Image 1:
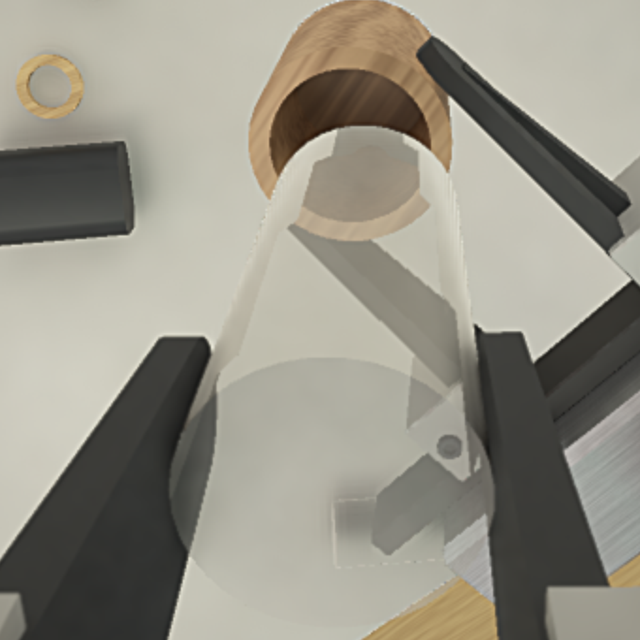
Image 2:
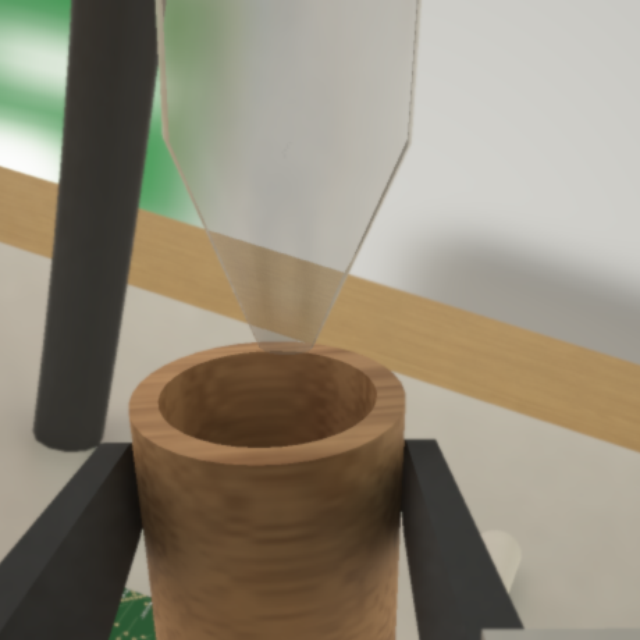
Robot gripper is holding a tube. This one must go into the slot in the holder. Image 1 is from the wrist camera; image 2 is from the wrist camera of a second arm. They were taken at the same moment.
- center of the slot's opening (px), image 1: (350, 147)
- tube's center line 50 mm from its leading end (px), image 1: (357, 284)
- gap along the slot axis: 8.4 mm
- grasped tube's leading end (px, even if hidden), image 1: (371, 164)
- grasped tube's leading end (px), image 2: (285, 344)
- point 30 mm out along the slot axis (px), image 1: (337, 211)
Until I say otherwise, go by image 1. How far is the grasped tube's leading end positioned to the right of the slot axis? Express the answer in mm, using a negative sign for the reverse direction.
4.1
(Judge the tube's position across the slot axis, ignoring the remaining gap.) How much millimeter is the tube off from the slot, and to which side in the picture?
4.1 mm to the right
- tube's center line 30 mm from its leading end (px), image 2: (288, 94)
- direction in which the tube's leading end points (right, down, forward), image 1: [0.00, -0.37, 0.93]
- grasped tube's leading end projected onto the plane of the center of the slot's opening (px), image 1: (373, 148)
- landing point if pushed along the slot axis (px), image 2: (287, 403)
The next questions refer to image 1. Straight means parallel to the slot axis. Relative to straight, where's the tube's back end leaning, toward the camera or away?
It's leaning toward the camera.
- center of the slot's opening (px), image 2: (268, 392)
